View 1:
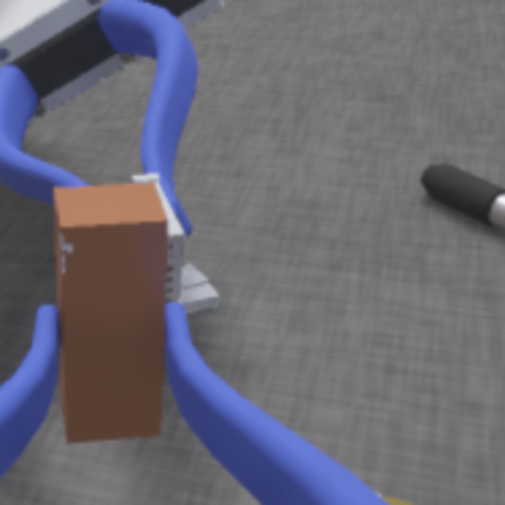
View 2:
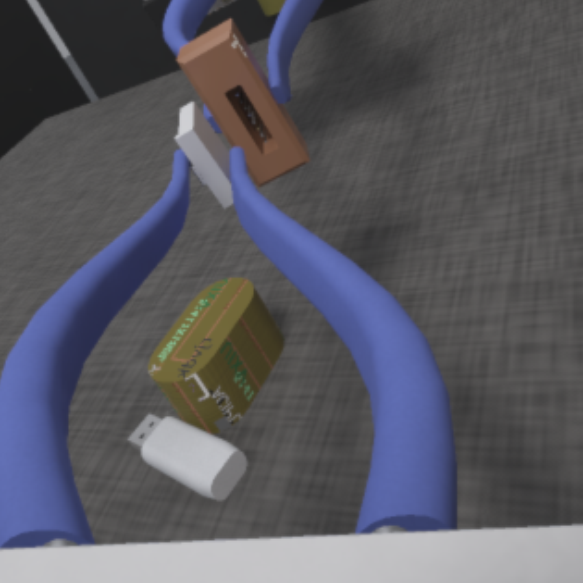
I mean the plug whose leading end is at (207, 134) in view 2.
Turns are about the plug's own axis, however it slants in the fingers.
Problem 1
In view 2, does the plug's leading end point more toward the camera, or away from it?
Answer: Away
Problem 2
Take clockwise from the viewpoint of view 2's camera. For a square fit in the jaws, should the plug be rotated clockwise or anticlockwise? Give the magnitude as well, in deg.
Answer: 30.5 deg clockwise
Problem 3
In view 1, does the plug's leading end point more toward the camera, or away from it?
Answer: Toward
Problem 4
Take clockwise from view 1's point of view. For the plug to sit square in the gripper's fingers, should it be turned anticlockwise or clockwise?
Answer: Anticlockwise
